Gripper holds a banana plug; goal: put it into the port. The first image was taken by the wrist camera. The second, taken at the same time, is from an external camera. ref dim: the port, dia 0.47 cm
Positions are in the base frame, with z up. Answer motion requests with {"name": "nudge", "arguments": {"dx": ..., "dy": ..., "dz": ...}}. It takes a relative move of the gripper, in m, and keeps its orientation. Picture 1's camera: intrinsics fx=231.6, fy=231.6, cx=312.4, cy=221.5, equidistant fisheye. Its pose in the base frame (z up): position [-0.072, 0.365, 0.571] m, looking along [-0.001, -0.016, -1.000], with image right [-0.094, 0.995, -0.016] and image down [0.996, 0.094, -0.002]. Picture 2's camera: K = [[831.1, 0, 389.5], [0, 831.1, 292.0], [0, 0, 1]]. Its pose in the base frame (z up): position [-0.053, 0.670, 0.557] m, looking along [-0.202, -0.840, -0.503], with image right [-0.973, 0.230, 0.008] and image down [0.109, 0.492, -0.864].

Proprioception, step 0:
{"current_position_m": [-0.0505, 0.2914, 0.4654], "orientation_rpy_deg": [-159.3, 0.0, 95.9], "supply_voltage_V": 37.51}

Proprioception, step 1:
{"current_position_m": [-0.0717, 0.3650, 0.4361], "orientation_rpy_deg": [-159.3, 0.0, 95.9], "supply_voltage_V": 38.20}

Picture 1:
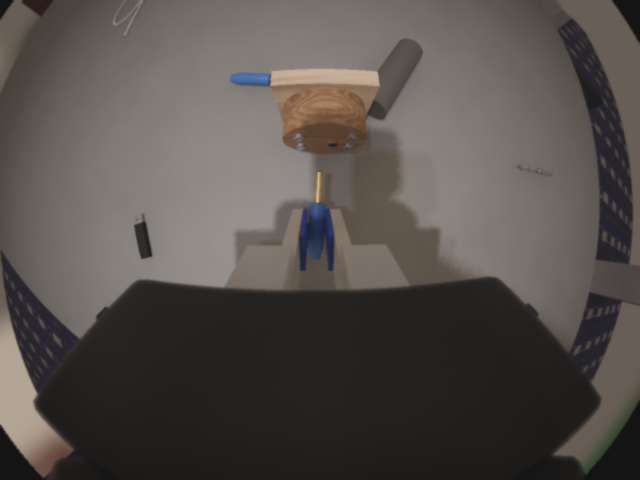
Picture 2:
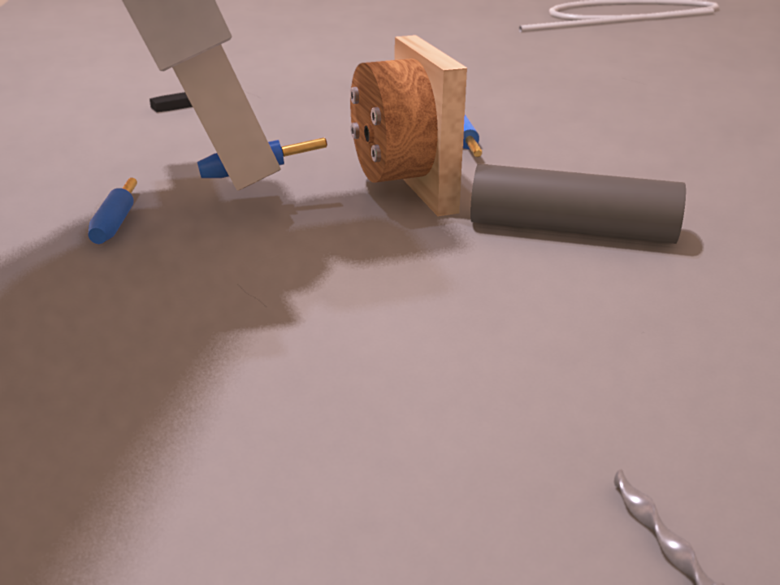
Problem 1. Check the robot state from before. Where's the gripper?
[-0.0717, 0.3650, 0.4361]
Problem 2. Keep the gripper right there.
{"name": "nudge", "arguments": {"dx": 0.0000, "dy": 0.0000, "dz": 0.0000}}
